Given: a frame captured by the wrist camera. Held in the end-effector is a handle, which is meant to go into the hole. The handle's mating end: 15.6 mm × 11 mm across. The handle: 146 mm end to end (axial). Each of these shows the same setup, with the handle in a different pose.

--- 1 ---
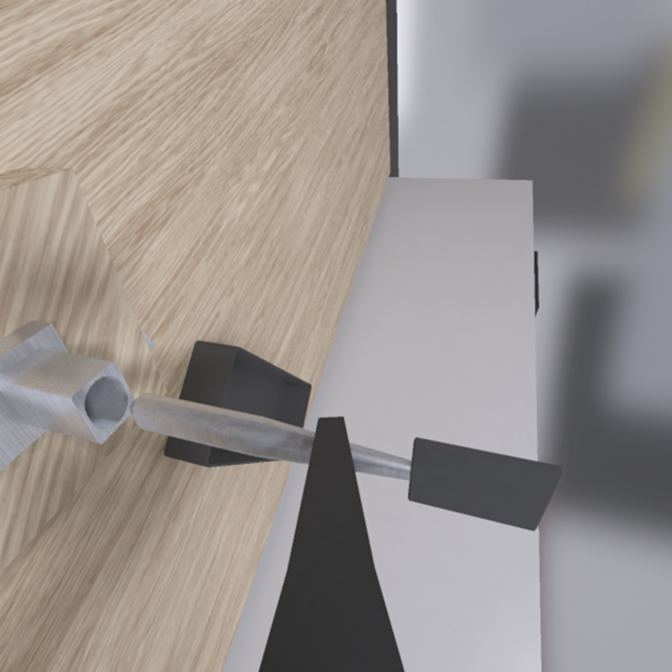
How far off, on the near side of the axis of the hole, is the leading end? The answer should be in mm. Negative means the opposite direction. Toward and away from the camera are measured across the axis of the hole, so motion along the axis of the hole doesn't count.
0
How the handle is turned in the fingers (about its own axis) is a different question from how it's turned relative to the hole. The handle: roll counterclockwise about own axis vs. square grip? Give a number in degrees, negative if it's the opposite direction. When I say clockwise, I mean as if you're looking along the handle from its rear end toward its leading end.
0
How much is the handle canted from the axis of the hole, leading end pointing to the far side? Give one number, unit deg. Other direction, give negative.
0
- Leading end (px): (137, 409)

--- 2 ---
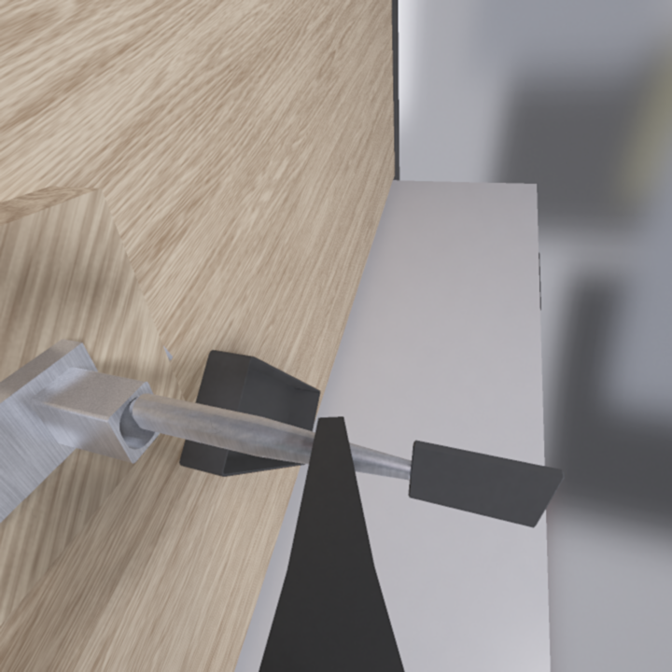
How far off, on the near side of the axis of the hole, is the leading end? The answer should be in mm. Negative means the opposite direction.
7
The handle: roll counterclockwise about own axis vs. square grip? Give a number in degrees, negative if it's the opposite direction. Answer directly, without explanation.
4
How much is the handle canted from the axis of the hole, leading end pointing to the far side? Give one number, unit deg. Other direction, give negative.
0
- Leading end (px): (137, 409)

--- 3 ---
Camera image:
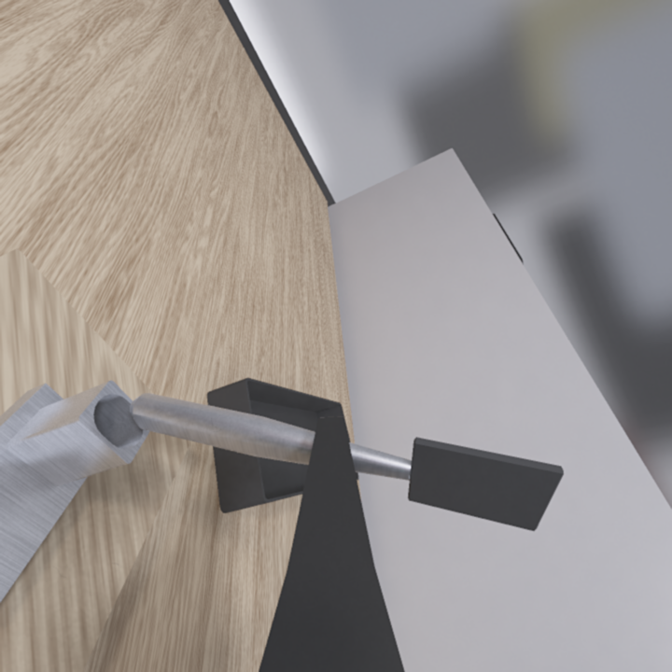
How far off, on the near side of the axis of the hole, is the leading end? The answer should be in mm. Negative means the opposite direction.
-2
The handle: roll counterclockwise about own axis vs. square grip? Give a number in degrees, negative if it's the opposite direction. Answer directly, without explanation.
0
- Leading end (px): (137, 409)
